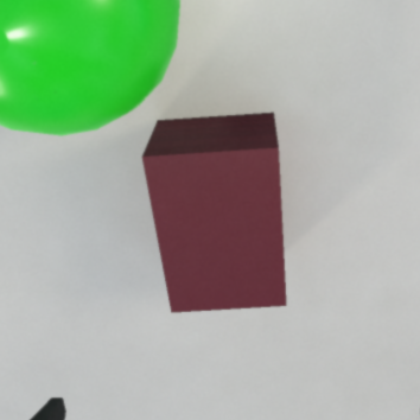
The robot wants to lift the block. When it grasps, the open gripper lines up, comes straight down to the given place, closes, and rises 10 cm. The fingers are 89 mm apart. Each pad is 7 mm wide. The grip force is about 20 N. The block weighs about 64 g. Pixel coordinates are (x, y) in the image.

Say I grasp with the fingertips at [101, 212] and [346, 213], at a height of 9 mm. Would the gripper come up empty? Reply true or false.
false
